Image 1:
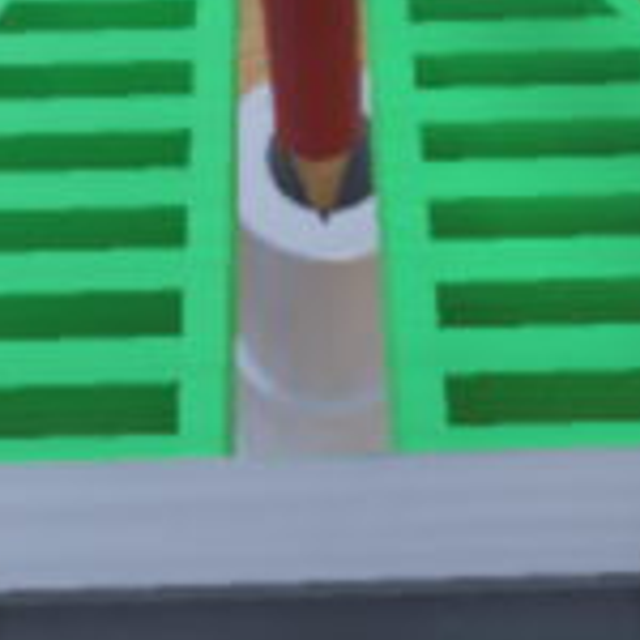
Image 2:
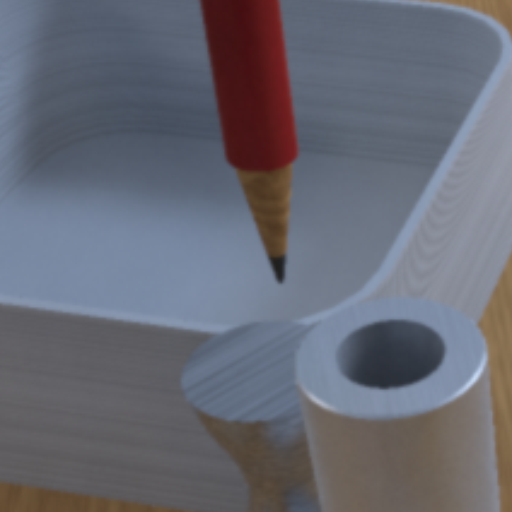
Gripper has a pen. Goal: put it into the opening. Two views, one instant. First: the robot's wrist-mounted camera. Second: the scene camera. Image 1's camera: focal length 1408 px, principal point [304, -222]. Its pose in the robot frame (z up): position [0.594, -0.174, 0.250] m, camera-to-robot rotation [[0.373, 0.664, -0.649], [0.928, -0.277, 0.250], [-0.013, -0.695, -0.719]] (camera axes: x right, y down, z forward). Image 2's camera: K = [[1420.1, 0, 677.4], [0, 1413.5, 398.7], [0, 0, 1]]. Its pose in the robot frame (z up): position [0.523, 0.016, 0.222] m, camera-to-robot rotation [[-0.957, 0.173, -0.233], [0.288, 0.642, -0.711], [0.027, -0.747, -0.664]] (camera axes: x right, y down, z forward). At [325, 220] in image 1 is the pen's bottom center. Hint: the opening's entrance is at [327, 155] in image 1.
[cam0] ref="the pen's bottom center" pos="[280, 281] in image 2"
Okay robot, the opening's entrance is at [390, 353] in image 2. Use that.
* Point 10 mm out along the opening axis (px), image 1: [327, 112]
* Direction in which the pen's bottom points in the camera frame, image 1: [0.04, 0.72, 0.70]
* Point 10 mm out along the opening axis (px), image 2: [382, 296]
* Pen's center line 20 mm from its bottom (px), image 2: [262, 152]
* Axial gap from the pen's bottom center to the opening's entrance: 11.0 mm
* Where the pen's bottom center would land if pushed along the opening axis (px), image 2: [293, 343]
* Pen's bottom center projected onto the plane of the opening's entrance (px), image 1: [325, 265]
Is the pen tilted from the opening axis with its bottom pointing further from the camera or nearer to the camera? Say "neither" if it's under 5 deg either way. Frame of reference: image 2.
neither
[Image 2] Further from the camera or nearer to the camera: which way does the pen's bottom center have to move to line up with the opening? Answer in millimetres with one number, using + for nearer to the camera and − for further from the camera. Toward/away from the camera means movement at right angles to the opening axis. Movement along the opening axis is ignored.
5.4
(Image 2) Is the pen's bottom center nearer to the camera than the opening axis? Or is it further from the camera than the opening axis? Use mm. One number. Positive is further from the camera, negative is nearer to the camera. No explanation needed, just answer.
5.4
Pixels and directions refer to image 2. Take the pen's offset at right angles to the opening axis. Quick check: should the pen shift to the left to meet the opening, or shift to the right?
It should shift to the right.
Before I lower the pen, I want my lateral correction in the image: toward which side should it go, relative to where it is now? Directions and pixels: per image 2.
The right.
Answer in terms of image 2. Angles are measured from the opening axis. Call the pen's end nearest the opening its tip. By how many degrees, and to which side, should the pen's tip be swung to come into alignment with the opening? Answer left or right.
2 degrees, right
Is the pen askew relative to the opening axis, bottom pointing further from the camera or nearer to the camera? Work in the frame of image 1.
Nearer
